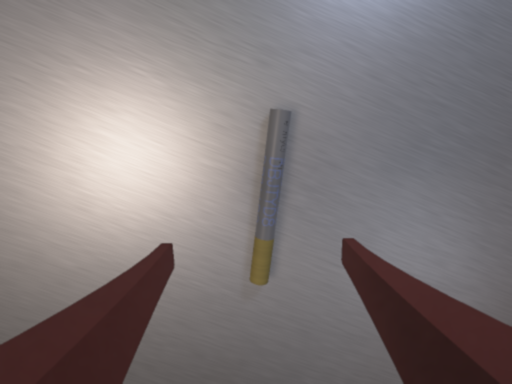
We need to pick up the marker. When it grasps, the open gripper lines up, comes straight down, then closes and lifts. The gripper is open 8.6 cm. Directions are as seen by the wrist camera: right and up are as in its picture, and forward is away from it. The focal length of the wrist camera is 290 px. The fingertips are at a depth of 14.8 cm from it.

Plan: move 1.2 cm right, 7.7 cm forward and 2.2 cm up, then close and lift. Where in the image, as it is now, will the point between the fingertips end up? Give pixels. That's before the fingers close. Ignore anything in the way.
(271, 202)

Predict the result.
It slips out of the fingers as they lift.
